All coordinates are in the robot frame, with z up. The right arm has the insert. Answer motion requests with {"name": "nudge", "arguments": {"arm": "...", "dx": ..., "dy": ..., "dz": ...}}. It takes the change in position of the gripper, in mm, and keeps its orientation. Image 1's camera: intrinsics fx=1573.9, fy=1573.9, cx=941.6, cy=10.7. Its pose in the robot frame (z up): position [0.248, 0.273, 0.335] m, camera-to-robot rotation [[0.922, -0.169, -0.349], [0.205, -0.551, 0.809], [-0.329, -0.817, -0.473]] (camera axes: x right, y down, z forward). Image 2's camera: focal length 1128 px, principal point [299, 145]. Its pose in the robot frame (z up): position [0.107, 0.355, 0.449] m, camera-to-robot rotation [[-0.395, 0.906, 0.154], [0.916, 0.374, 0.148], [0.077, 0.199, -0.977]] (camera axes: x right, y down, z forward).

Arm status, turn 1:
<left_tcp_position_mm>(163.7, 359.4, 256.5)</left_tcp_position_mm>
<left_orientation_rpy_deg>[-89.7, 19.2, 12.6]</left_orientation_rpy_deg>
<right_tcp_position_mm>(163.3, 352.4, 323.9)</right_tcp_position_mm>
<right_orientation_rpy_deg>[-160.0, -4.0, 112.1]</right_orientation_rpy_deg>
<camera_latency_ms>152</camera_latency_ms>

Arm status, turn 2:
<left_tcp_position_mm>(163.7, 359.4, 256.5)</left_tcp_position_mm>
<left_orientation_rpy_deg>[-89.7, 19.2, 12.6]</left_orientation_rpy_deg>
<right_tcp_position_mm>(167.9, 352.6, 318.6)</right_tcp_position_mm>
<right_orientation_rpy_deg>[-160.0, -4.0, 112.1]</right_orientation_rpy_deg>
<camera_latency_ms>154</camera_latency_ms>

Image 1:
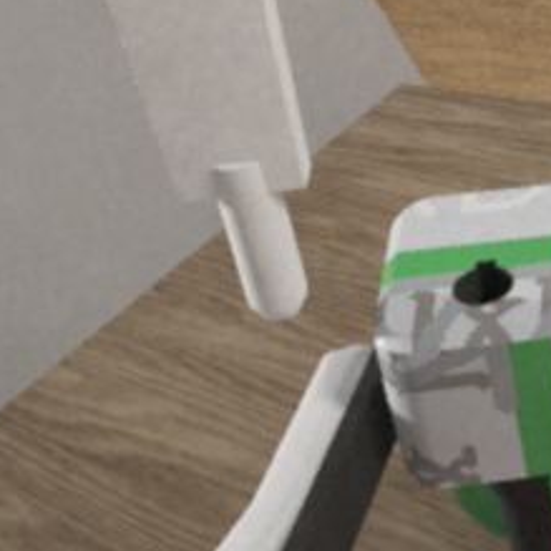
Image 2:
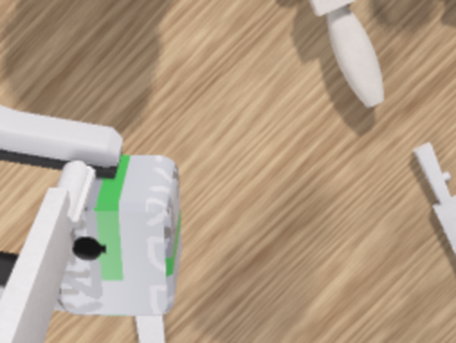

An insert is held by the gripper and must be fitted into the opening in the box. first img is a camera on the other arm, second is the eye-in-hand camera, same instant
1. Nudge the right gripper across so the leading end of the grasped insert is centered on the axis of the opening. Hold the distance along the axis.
{"name": "nudge", "arguments": {"arm": "right", "dx": 13.4, "dy": 6.1, "dz": -5.0}}

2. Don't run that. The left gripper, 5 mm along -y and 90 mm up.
{"name": "nudge", "arguments": {"arm": "left", "dx": 0.0, "dy": -5.0, "dz": 90.0}}
